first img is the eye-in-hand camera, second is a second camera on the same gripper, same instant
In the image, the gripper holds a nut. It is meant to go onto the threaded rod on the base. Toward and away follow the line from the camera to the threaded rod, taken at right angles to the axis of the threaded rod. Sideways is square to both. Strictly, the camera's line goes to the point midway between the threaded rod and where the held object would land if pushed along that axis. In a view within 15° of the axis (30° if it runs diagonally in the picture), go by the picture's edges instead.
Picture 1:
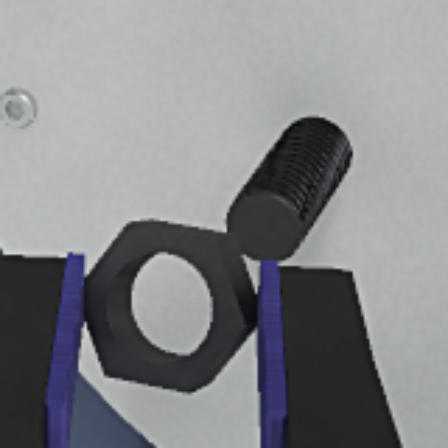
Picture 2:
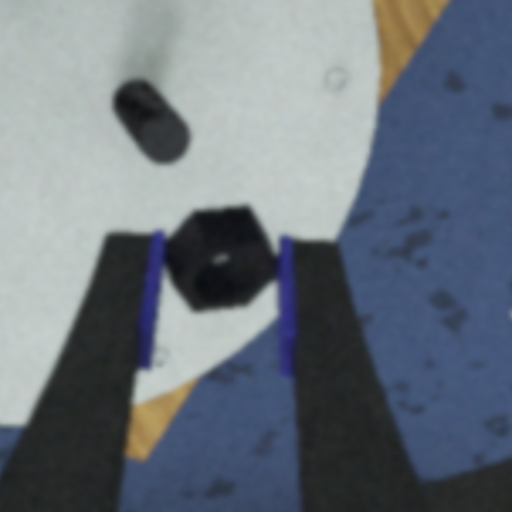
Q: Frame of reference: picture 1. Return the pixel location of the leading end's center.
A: (181, 301)

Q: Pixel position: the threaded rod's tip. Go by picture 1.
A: (263, 228)

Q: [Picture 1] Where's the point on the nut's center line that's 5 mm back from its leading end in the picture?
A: (165, 306)

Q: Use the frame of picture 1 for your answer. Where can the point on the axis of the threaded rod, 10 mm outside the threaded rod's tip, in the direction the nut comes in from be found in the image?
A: (230, 276)

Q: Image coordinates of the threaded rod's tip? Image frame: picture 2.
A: (166, 140)

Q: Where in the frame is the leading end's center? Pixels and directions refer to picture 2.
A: (214, 239)

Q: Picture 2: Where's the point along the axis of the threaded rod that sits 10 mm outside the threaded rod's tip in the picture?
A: (185, 164)

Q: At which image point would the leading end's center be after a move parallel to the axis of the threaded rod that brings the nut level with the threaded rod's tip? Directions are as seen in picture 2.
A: (165, 173)

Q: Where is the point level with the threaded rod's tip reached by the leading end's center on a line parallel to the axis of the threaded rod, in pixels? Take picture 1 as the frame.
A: (266, 181)

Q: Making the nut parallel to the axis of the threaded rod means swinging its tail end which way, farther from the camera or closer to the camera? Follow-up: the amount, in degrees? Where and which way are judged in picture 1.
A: 22° farther

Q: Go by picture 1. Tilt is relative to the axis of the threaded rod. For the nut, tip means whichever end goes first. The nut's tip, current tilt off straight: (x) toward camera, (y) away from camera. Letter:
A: y

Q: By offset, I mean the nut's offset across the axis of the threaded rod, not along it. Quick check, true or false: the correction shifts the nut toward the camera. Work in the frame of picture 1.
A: False

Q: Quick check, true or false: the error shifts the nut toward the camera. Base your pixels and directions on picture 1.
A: True
